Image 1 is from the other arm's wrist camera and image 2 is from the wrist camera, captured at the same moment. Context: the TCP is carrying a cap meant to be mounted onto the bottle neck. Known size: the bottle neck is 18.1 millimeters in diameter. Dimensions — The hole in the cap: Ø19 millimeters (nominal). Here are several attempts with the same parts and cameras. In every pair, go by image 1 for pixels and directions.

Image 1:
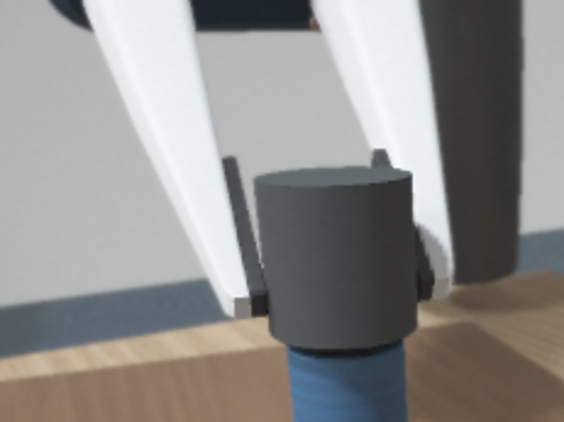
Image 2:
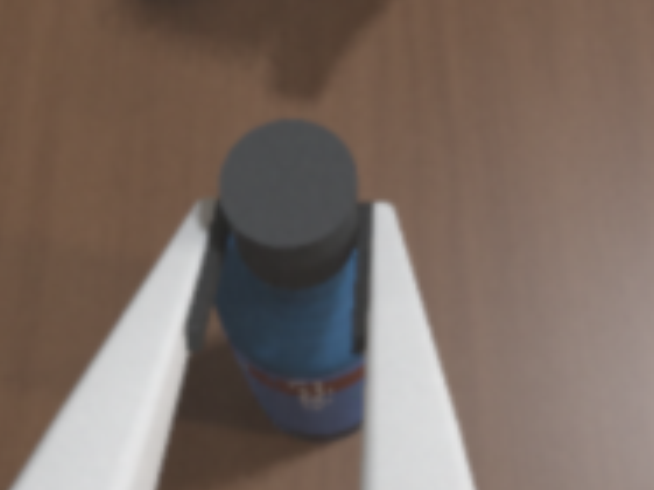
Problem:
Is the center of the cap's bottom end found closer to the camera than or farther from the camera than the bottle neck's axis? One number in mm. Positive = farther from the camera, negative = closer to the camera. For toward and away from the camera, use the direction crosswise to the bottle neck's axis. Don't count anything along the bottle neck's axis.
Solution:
0.0
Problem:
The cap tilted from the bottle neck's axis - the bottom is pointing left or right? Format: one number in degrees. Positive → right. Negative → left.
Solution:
0
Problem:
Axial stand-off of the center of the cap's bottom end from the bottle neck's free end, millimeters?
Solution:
2.1 mm

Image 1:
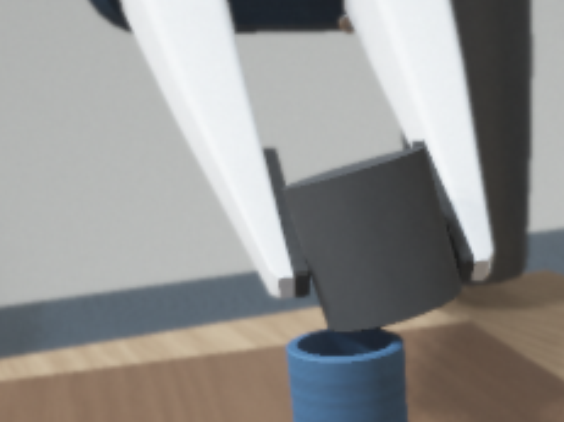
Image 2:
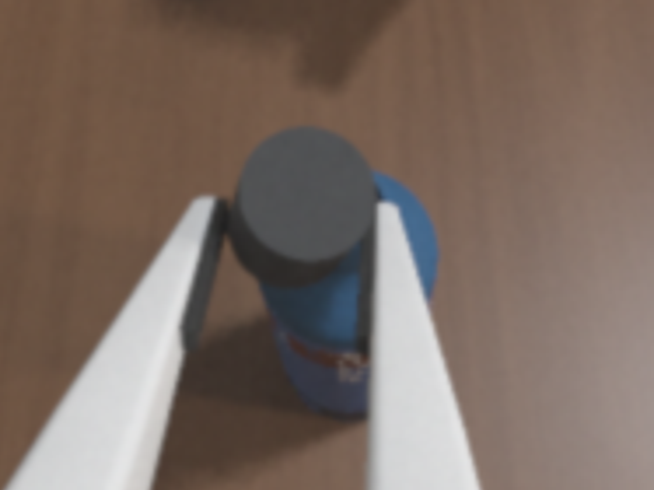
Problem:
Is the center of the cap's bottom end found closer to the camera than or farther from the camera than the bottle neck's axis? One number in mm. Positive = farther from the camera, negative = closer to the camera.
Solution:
8.1
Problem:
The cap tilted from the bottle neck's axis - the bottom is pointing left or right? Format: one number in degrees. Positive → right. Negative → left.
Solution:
14
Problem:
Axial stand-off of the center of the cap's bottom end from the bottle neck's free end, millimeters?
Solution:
2.8 mm

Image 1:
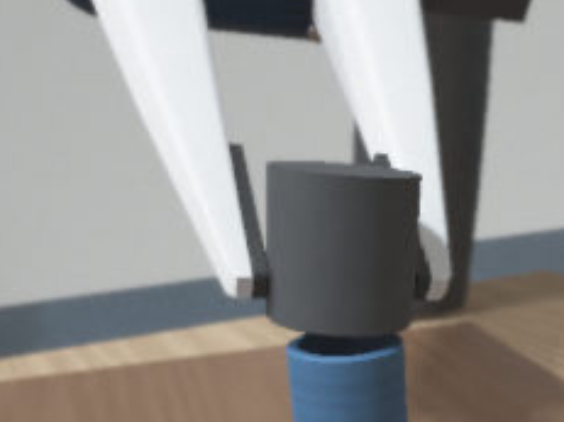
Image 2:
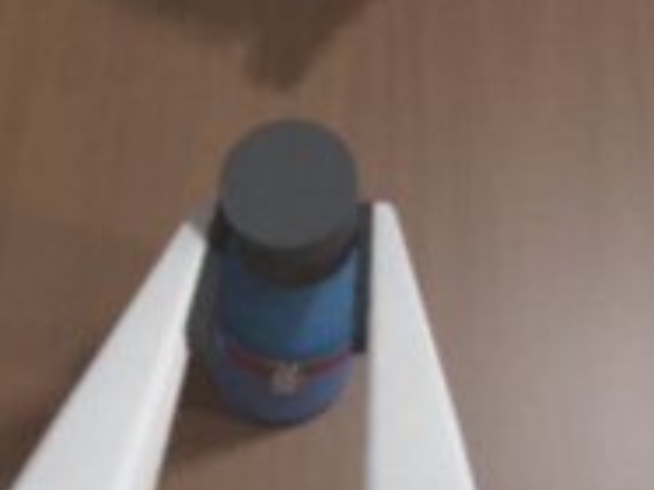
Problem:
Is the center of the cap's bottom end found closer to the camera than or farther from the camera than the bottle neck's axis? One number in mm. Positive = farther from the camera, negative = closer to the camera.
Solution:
3.6
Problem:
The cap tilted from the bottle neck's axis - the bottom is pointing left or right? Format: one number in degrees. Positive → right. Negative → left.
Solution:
-6
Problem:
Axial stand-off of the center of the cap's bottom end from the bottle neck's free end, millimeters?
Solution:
2.6 mm

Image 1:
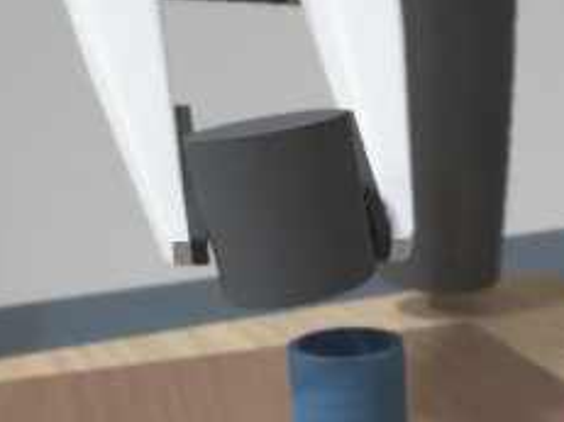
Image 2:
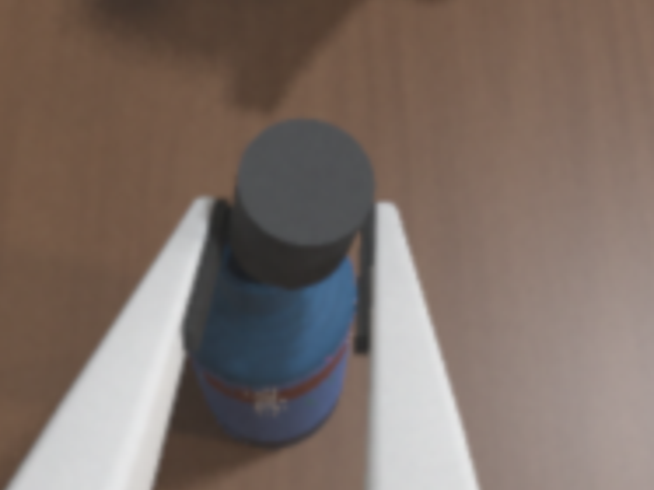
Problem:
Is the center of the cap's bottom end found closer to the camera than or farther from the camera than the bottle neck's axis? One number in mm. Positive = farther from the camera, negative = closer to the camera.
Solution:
-0.9
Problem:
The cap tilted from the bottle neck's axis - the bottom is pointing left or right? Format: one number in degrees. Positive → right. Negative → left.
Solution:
7
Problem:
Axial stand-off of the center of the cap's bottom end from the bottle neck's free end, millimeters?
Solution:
9.5 mm

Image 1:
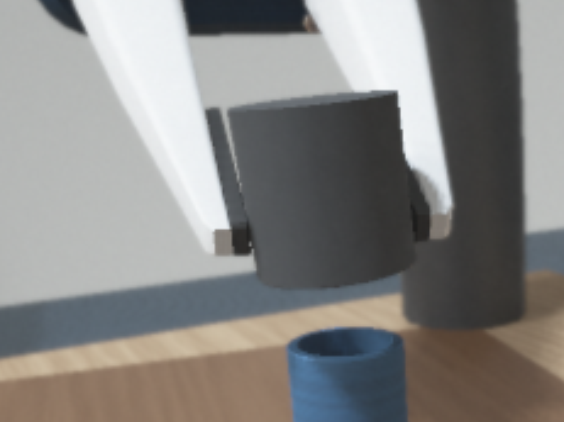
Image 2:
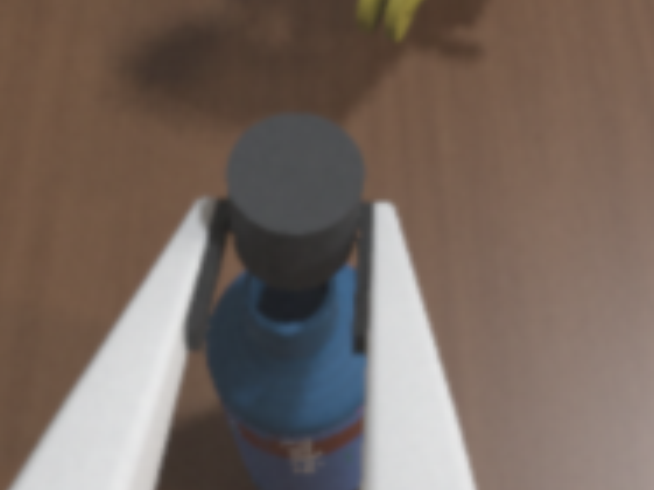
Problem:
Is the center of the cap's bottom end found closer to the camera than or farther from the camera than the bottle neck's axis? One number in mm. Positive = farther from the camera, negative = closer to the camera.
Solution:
-5.5
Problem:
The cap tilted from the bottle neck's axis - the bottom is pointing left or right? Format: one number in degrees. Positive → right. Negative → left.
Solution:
4
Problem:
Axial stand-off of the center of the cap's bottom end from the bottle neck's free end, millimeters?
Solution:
12.4 mm
